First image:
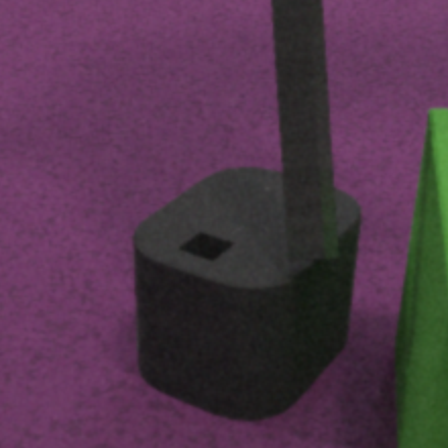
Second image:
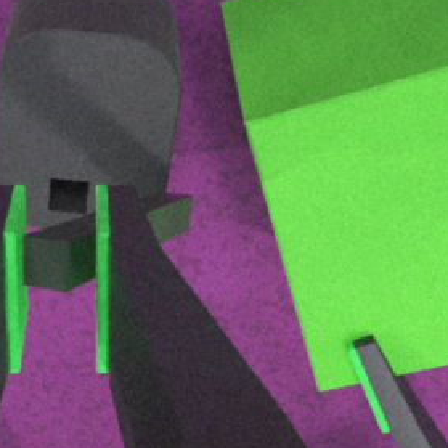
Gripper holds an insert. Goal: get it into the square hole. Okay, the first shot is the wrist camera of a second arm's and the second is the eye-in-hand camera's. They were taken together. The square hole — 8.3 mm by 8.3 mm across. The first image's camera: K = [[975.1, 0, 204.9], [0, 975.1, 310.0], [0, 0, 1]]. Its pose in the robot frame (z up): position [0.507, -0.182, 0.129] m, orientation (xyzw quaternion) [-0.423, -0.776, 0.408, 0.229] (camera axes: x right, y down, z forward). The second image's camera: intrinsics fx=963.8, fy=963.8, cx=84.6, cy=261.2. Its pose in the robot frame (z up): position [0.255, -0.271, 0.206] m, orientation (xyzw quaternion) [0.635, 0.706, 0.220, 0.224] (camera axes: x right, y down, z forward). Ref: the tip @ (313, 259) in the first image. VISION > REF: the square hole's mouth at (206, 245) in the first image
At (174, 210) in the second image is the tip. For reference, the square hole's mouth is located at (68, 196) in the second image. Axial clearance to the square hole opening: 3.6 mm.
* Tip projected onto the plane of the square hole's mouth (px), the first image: (312, 276)
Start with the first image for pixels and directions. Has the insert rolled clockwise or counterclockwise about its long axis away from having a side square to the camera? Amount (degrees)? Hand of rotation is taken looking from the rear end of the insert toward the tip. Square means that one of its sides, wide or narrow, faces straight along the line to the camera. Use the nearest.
Clockwise, 22°
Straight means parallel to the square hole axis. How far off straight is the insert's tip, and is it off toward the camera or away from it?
31°, toward the camera
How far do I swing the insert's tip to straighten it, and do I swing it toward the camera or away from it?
31°, away from the camera
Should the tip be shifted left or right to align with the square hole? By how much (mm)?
Left, 20.5 mm
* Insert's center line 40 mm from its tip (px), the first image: (299, 41)
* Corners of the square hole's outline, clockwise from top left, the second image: (50, 178), (89, 182), (85, 214), (47, 210)
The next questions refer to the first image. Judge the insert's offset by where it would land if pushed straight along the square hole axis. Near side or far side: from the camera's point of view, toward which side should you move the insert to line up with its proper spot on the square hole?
Far side
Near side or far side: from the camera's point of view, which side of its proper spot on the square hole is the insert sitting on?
Near side
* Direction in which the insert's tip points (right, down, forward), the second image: [0.34, -0.15, 0.93]
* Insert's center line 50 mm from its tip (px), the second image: (96, 242)
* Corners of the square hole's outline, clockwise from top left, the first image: (177, 249), (200, 231), (235, 242), (213, 261)
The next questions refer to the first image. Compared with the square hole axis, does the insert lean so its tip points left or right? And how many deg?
Right, 7°
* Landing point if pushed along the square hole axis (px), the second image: (173, 201)
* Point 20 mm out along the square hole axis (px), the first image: (207, 152)
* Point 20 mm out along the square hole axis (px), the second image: (63, 251)
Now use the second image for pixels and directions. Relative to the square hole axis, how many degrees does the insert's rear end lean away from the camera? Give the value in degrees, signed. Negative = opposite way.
-27
